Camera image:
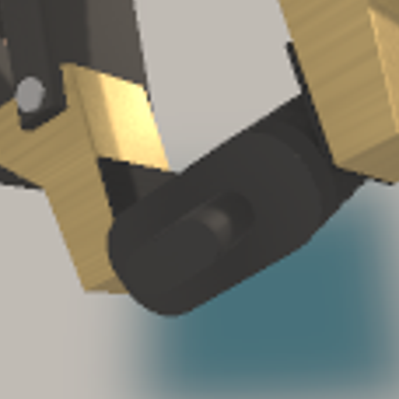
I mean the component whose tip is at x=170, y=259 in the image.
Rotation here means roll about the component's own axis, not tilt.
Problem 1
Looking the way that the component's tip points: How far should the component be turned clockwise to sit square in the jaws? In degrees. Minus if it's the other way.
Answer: -4.8
